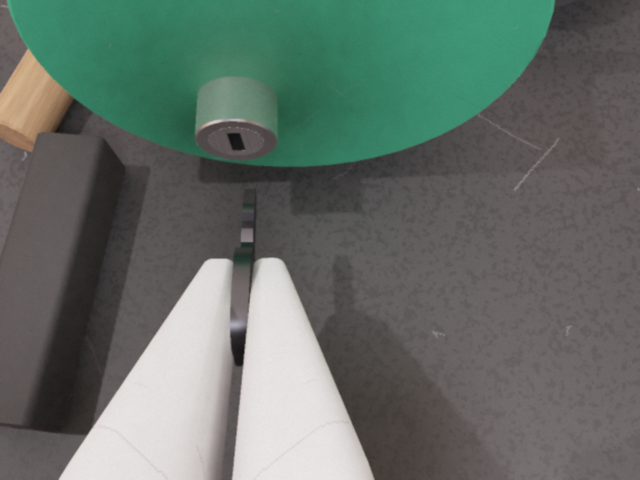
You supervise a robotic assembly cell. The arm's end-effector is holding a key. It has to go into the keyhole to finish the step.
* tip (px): (250, 191)
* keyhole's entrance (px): (236, 141)
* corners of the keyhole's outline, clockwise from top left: (226, 133), (239, 132), (245, 150), (232, 150)
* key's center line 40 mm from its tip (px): (243, 345)
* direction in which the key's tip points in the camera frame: [-0.01, -0.90, 0.44]
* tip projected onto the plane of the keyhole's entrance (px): (251, 139)

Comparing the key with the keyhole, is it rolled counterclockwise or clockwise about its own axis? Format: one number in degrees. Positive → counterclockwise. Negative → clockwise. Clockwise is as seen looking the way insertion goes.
-5

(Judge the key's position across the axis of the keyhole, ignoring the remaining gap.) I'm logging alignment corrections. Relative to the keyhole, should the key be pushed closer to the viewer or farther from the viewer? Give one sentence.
It should be pushed farther from the viewer.

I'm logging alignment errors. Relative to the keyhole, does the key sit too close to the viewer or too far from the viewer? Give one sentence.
It sits too close to the viewer.

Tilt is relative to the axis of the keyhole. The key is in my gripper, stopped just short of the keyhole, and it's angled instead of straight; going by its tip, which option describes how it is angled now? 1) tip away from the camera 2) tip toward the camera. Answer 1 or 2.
1

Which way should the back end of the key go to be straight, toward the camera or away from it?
Away from the camera, by 6°.

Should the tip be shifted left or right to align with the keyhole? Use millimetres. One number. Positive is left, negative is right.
+4

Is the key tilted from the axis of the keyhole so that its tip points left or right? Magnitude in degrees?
right, 1 deg

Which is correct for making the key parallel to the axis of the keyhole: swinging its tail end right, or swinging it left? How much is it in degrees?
right, 1 deg
